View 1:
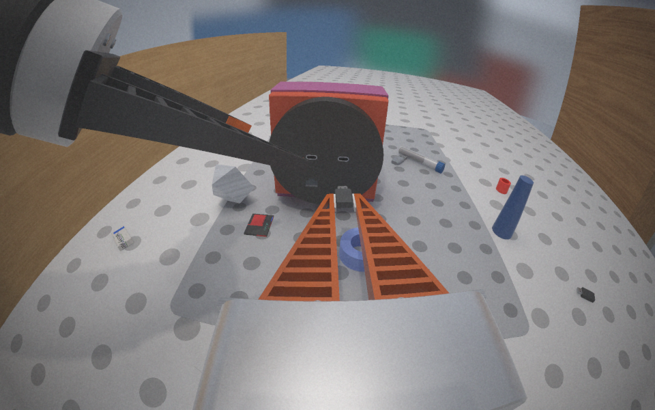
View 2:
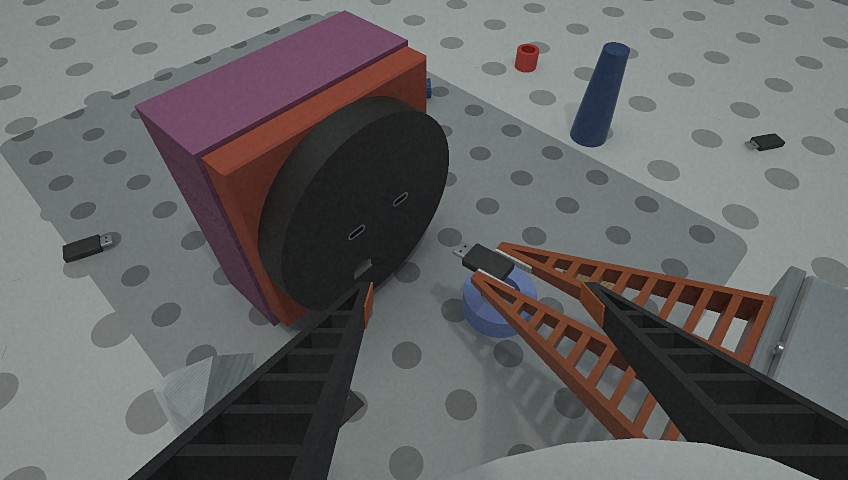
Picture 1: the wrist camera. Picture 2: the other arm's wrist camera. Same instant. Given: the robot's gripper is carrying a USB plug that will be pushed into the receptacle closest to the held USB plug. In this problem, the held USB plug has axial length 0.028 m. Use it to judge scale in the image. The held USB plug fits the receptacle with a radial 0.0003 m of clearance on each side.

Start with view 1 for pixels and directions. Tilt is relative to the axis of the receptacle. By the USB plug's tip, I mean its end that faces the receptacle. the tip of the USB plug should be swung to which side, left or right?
right
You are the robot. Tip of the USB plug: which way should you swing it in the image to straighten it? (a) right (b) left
a
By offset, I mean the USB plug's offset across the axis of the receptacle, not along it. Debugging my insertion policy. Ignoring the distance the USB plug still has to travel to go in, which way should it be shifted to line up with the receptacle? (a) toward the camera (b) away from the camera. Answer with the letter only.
a
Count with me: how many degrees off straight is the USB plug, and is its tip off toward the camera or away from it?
5 degrees, away from the camera.
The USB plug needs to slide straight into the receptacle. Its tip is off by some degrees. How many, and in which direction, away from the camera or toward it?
5 degrees, away from the camera.
